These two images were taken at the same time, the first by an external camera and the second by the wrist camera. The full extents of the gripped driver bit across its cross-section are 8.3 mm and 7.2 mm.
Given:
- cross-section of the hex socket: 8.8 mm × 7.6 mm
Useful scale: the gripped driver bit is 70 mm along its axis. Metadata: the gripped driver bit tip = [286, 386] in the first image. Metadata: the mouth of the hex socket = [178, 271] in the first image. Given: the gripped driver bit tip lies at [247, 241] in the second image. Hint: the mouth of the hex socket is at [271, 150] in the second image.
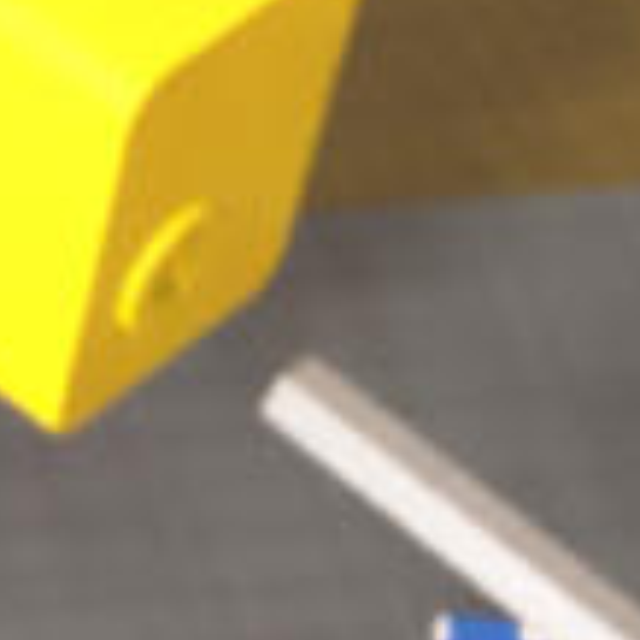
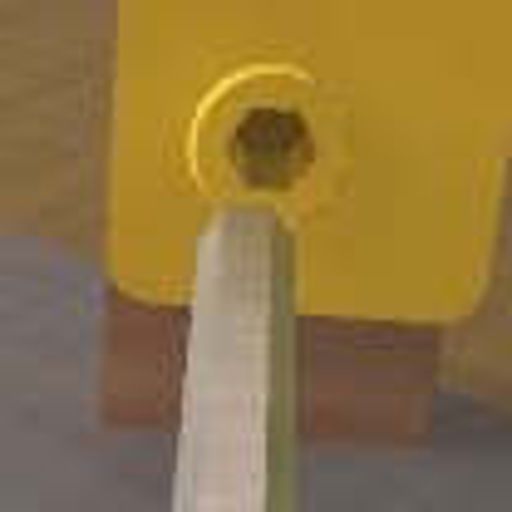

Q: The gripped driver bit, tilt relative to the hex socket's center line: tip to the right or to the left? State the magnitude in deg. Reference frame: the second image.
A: right, 2°
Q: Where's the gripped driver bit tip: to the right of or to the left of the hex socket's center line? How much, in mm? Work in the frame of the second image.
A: left, 2.5 mm
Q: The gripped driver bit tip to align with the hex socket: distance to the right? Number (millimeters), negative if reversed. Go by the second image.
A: 2.5
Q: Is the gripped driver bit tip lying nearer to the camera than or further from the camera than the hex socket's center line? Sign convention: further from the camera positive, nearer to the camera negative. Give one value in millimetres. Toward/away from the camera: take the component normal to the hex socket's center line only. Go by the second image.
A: 1.8
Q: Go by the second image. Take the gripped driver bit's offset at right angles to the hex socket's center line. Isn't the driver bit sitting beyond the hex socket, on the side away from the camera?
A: Yes
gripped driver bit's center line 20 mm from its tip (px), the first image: [442, 507]
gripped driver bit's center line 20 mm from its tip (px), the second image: [242, 347]
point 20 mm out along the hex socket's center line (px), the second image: [276, 236]
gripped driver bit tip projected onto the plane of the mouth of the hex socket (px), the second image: [245, 170]
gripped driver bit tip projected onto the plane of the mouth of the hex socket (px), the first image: [160, 296]
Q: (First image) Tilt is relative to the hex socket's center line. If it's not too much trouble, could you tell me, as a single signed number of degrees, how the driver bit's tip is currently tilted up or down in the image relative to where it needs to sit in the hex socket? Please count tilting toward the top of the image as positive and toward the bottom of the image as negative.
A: +2°
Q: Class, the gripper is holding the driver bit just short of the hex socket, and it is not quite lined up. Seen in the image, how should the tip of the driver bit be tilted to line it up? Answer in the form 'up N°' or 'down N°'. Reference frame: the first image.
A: down 2°
